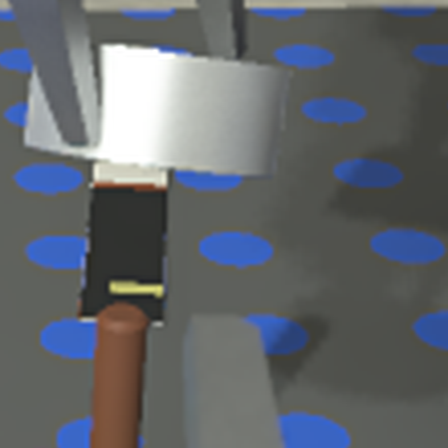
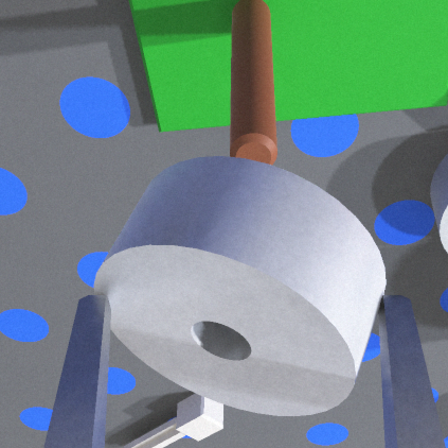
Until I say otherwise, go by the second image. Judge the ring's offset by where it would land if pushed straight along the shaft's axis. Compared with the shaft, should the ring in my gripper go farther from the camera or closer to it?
It should go farther from the camera.
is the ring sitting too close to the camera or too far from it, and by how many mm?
too close to the camera, 3.7 mm
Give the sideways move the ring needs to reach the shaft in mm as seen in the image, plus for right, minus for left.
-0.7 mm
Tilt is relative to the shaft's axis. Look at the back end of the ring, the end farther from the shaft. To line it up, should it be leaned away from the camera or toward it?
Toward it
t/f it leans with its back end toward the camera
false
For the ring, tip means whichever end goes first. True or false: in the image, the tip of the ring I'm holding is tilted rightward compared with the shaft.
True
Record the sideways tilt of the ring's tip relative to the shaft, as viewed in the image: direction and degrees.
Right, 21°
